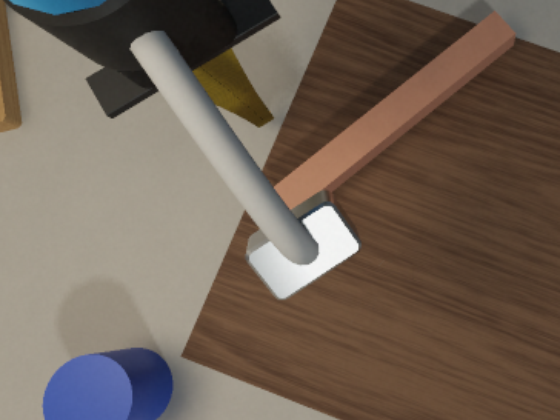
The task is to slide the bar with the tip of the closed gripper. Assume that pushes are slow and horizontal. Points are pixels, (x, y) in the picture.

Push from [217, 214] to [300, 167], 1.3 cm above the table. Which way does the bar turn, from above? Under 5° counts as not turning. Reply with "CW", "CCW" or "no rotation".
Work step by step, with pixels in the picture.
In the picture, it goes mostly right.
The center of mass is at [397, 114].
The push's line passes through the center of mass.
Pushing right, through the center of mass, slides it with almost no turn.
Answer: no rotation
